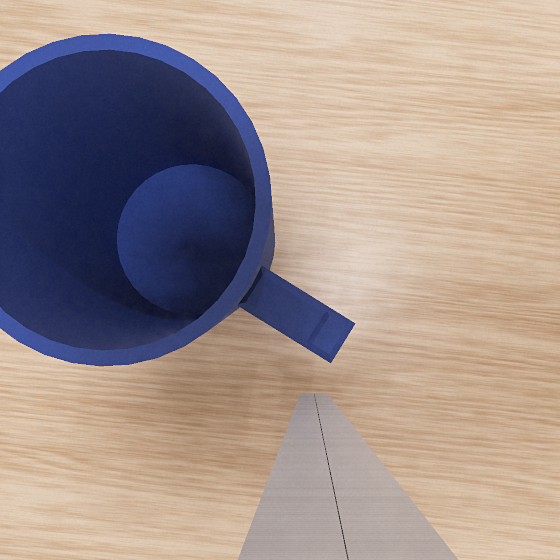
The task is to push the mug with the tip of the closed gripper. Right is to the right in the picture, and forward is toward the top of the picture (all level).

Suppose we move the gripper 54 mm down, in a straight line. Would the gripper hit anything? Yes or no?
No

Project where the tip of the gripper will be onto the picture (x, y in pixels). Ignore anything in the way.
(302, 360)

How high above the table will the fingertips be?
11 mm

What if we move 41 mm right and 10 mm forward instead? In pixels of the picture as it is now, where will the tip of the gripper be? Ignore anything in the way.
(456, 362)

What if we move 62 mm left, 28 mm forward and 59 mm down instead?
(159, 292)

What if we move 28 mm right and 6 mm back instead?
(410, 421)

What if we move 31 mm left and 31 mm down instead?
(220, 373)

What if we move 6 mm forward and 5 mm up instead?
(315, 381)

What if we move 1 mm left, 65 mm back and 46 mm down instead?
(301, 527)
